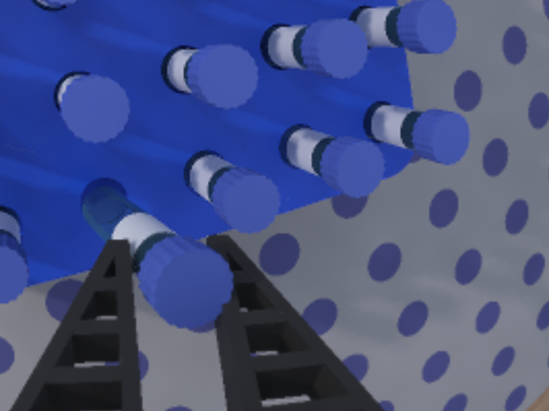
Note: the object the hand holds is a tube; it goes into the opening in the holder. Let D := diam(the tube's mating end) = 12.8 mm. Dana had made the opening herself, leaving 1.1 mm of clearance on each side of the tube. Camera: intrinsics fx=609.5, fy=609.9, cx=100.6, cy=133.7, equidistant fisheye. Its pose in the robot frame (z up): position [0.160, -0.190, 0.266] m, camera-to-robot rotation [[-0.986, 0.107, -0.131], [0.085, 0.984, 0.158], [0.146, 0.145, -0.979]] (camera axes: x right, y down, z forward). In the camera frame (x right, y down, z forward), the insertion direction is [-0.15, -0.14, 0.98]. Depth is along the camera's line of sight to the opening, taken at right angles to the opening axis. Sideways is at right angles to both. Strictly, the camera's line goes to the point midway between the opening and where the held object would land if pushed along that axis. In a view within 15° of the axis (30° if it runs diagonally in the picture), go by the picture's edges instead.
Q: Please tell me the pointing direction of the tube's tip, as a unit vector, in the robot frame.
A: [0.10, 0.03, -0.99]
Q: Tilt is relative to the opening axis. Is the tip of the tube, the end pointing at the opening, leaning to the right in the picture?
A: No
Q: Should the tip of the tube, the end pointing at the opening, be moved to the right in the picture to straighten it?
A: Yes
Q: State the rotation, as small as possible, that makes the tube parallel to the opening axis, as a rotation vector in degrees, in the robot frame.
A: [-2, 5, 0]
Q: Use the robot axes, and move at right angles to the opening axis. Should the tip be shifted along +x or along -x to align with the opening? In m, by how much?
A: 0.0019 m -x
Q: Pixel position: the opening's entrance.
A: [104, 201]
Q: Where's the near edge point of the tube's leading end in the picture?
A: [93, 191]
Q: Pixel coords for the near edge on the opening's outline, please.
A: [92, 181]
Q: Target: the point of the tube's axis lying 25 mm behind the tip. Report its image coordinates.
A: [126, 228]
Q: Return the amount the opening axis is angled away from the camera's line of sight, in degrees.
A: 17
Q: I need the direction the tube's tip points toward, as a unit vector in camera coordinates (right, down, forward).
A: [-0.24, -0.10, 0.97]
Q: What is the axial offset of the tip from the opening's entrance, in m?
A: 0.0108
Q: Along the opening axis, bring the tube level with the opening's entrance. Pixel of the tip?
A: [97, 198]
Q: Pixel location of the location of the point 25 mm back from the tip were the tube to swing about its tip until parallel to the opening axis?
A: [117, 233]
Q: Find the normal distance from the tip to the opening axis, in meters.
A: 0.0022
